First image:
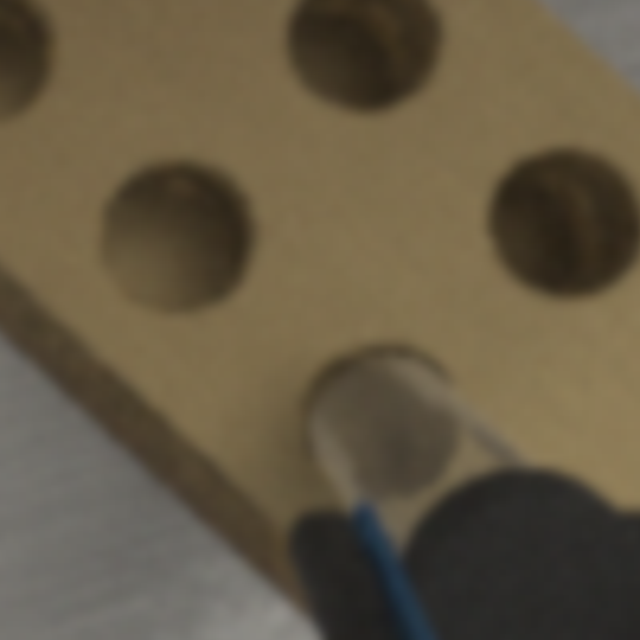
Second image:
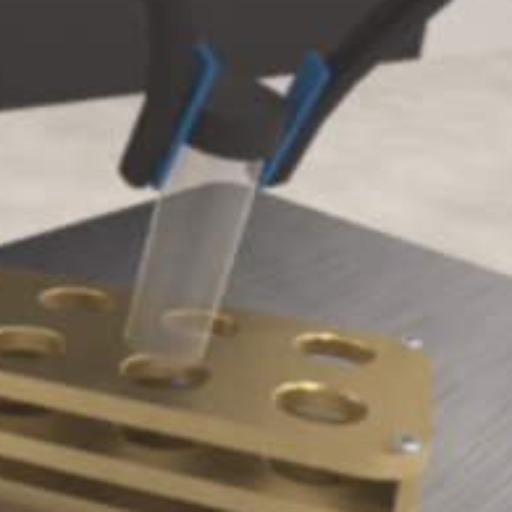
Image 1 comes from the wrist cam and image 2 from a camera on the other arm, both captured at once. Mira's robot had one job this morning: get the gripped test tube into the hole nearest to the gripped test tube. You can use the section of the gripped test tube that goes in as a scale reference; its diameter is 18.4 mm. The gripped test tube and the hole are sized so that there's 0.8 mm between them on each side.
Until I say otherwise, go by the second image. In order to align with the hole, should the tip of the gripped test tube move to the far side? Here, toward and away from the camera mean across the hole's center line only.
Yes
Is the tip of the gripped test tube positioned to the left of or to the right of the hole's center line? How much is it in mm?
1.0 mm left
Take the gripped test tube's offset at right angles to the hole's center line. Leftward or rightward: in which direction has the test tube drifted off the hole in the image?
Leftward
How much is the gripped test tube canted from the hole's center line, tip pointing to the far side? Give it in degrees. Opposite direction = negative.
17
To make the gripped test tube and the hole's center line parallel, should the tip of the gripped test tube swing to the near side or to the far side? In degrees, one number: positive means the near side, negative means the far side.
17
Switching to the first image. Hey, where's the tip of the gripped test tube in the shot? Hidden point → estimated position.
(383, 425)
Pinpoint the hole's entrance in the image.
(381, 420)
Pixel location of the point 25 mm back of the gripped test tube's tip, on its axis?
(433, 483)
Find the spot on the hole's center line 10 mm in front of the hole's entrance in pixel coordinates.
(403, 415)
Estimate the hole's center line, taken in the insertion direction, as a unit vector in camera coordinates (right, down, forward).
[0.00, 0.04, 1.00]
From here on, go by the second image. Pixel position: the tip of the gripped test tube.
(163, 345)
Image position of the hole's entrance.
(165, 371)
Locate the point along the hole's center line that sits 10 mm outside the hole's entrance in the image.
(169, 332)
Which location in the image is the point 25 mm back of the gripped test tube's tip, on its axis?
(187, 258)
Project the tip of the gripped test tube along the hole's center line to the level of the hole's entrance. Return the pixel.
(160, 373)
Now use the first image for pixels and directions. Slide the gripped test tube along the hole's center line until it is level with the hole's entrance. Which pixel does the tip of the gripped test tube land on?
(368, 428)
